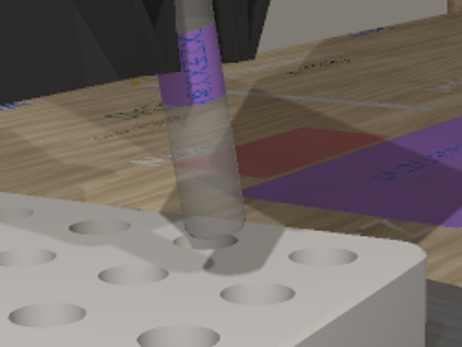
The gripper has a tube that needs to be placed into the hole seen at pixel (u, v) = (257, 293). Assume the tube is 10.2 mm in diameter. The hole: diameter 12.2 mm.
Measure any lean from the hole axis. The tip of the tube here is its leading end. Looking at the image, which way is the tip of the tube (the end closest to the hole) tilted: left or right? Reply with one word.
right
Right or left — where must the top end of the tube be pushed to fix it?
It must be pushed to the right.
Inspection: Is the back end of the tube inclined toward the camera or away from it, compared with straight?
The back end is inclined 7° toward the camera.
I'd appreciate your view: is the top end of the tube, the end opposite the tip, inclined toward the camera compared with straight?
Yes
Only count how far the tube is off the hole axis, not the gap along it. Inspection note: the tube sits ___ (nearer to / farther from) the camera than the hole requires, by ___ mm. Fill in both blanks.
Farther from, 7.0 mm
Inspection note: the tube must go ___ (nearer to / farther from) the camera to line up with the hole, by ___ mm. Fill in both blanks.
Nearer to, 7.0 mm
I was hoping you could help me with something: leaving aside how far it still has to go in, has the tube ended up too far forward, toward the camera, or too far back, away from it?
back
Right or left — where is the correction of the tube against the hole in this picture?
Right
